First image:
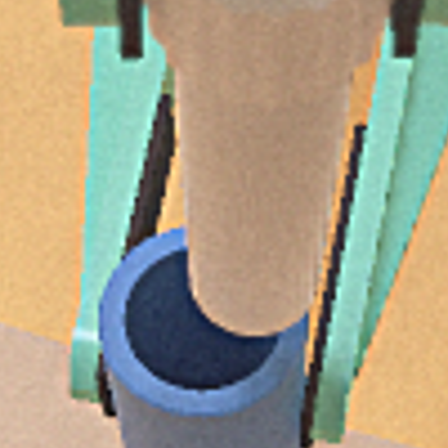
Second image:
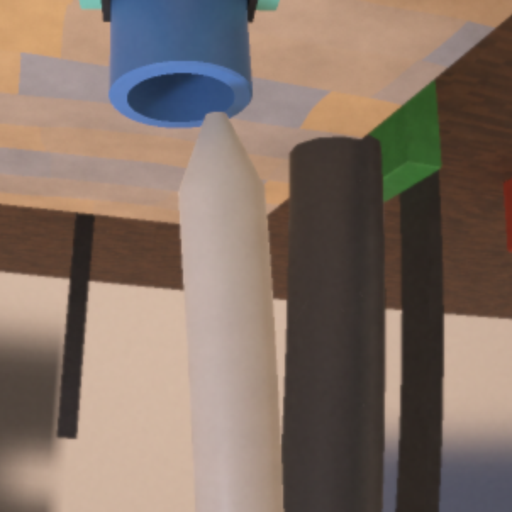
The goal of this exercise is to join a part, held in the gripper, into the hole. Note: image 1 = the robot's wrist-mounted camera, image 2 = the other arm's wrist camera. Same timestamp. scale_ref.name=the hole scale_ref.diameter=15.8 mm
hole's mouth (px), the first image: (202, 317)
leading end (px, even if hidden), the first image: (253, 302)
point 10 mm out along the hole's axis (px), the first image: (199, 276)
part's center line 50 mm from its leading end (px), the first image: (261, 129)
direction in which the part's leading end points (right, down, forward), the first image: [0.01, 0.08, 1.00]
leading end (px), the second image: (216, 115)
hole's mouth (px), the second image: (180, 99)
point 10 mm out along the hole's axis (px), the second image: (182, 162)
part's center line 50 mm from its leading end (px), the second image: (237, 469)
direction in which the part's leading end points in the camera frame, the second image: [-0.05, -0.99, 0.14]
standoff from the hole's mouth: 3.1 mm
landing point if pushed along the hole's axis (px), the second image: (215, 95)
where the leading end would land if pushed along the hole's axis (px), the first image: (253, 315)
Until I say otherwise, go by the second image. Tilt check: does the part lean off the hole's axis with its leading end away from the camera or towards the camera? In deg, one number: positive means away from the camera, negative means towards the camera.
-8
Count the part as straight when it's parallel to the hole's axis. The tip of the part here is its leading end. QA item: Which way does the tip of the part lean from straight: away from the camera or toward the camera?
The tip leans 8° toward the camera.
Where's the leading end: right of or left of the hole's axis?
right
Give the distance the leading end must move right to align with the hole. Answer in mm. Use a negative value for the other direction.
-5.0
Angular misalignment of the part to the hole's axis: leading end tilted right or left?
left
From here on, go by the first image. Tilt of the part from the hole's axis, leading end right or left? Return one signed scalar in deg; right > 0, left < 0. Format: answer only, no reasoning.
-1
